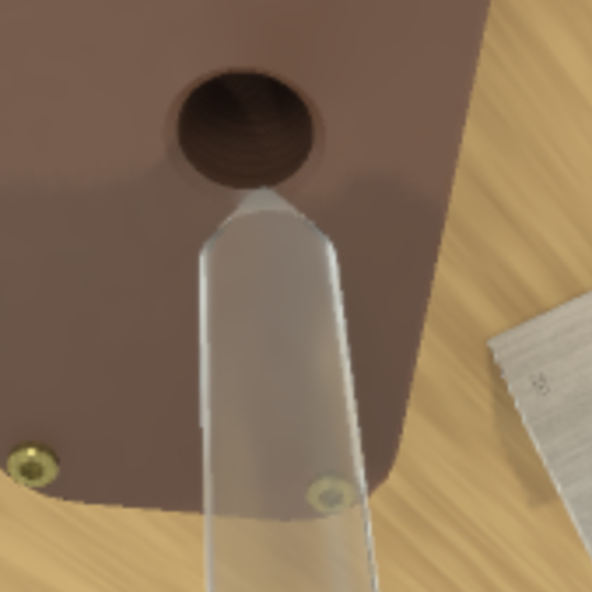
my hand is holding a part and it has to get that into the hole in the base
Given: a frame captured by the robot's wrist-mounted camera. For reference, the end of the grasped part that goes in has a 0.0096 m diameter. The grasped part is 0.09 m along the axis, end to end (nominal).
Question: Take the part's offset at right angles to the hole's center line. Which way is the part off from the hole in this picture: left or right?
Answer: right
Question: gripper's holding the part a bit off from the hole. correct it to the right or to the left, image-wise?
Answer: to the left
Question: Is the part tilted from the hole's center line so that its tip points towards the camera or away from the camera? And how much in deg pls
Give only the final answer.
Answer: 2 degrees away
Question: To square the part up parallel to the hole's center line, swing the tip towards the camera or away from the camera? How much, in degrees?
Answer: 2 degrees towards
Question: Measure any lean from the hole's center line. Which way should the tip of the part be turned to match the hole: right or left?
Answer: Right
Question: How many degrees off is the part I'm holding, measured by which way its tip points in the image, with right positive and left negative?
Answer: -4°
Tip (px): (263, 202)
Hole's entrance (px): (245, 138)
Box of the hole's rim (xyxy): [176, 77, 313, 196]
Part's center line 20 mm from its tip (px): (275, 369)
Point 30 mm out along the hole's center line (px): (226, 389)
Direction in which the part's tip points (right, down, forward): [-0.10, -0.65, 0.76]
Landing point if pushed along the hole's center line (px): (266, 138)
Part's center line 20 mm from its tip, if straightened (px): (253, 376)
